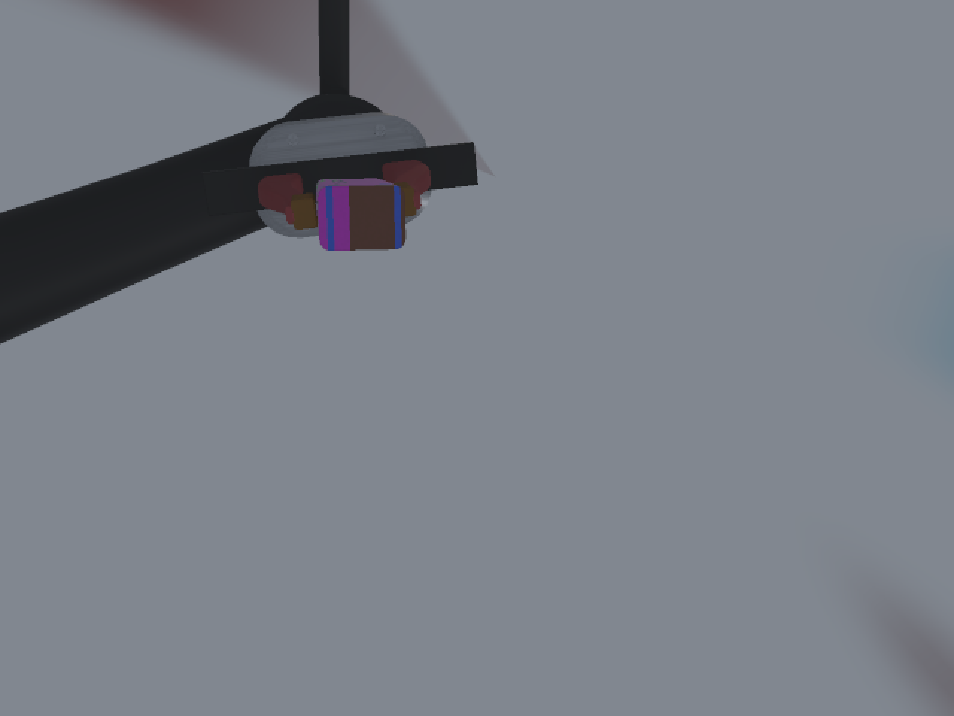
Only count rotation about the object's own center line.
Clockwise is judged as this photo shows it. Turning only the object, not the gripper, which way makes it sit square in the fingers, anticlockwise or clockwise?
anticlockwise
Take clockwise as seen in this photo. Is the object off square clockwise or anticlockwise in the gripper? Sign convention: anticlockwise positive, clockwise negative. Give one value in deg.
-6
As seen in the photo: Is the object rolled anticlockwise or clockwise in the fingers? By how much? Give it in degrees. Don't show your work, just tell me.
6 deg clockwise
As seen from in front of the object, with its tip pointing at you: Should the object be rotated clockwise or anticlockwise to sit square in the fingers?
anticlockwise
